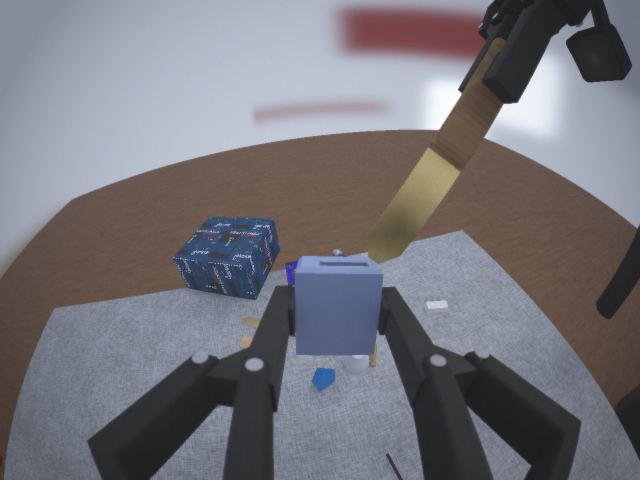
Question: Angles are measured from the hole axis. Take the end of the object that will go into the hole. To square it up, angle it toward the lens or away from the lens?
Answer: Toward the lens
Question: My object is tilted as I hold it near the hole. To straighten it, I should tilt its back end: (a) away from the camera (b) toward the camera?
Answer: a
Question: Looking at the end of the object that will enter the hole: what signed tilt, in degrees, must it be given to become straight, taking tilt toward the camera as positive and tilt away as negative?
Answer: 7°
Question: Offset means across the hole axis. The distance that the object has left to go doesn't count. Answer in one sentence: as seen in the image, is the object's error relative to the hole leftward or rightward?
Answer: Its error is rightward.
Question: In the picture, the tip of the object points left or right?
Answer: left
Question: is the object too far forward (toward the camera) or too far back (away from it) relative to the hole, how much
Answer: too far back, 3 mm
